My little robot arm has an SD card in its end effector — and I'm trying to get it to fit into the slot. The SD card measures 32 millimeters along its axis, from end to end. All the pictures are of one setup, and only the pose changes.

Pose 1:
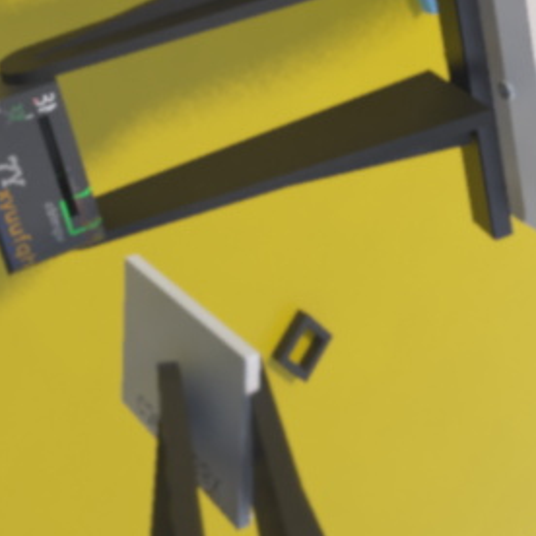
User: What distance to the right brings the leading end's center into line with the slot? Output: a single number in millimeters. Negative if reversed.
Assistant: 0.0
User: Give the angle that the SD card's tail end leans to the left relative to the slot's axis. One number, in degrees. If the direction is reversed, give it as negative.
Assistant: -14
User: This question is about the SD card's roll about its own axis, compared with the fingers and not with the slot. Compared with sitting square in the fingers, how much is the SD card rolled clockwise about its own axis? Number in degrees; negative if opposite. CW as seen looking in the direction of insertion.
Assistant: 5
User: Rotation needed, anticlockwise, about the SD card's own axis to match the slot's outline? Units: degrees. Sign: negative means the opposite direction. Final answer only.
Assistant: 18
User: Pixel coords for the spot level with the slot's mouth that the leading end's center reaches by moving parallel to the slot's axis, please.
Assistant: (64, 180)

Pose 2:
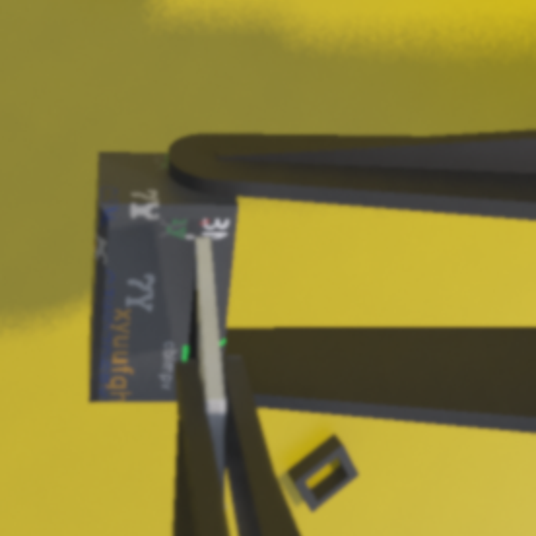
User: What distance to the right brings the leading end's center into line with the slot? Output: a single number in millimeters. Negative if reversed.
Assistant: -1.1
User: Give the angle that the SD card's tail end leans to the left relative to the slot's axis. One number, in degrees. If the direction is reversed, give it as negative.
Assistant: 4
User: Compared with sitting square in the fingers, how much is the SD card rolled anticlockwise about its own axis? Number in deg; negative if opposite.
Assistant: 0
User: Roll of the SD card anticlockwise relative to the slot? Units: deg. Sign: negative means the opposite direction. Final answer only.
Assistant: 6
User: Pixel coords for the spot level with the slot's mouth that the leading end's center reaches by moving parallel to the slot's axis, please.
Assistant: (201, 281)
